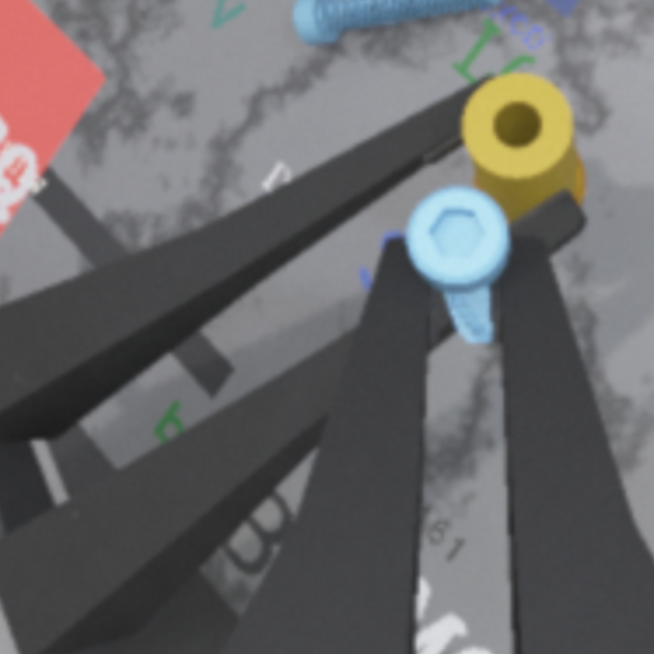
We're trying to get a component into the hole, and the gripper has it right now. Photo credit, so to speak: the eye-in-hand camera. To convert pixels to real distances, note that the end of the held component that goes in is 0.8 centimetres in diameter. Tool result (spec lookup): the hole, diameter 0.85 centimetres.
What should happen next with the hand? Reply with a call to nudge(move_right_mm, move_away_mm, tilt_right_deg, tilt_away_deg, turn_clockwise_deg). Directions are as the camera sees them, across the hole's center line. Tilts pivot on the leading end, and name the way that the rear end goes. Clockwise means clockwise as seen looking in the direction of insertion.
nudge(15.1, 31.0, -2, -1, 0)
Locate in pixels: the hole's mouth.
(517, 124)
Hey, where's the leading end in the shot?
(480, 319)
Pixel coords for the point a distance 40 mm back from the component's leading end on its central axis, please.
(462, 253)
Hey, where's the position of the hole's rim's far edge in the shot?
(510, 102)
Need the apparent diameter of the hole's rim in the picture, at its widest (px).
50 px
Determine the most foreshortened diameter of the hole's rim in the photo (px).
47 px
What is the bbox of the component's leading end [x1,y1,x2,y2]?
[456, 295, 505, 343]
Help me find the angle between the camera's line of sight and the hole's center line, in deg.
19°
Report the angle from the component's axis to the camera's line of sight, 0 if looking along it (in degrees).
13°
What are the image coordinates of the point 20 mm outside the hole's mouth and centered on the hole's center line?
(508, 83)
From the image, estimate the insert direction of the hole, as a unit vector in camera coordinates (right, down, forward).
[0.10, 0.36, 0.93]
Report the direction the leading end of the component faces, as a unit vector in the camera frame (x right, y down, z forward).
[0.07, 0.39, 0.92]
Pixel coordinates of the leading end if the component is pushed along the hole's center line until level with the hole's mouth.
(484, 326)
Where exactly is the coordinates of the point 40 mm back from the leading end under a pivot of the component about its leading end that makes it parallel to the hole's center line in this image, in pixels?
(452, 260)
